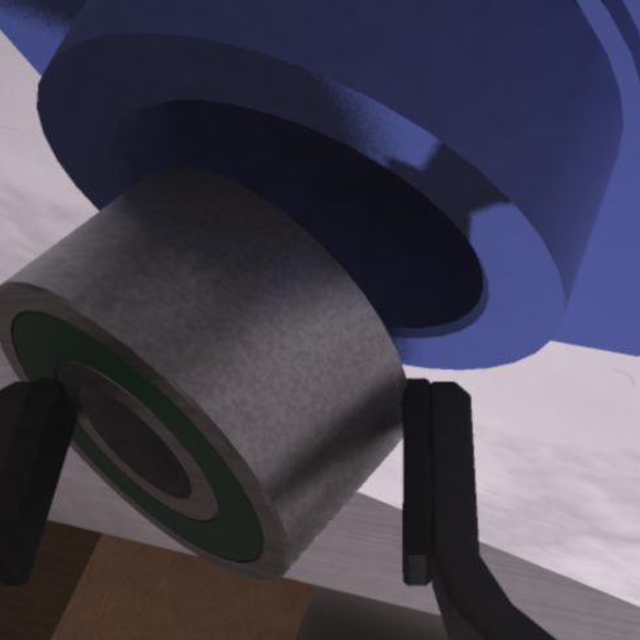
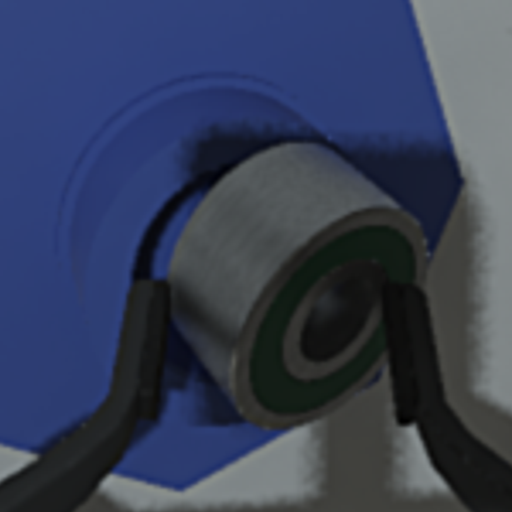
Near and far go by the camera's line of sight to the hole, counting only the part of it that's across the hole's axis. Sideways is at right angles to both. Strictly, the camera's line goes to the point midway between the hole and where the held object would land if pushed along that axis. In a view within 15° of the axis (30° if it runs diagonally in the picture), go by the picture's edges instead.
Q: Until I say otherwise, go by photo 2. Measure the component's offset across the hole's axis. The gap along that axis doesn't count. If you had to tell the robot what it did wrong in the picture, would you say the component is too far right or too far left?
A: I'd say it's too far right.
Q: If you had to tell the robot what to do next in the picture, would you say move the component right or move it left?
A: I'd say move it left.
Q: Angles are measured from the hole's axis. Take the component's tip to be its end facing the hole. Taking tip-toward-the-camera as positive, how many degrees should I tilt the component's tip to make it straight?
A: -21 degrees
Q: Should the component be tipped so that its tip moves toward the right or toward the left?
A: Its tip should move toward the right.
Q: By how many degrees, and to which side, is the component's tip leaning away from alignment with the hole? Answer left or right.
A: 6 degrees, left
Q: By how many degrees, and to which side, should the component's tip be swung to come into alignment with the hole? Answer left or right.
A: 6 degrees, right
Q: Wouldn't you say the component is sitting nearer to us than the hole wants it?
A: Yes
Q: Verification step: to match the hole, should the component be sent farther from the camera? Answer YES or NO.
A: YES
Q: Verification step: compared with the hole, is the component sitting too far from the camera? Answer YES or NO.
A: NO
